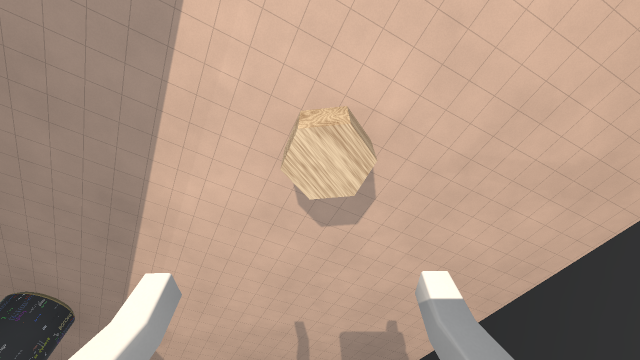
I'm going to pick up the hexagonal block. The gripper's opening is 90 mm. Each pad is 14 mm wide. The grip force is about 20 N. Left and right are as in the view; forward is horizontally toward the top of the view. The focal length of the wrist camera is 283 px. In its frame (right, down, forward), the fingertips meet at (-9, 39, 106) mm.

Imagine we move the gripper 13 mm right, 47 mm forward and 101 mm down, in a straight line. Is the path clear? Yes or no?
Yes
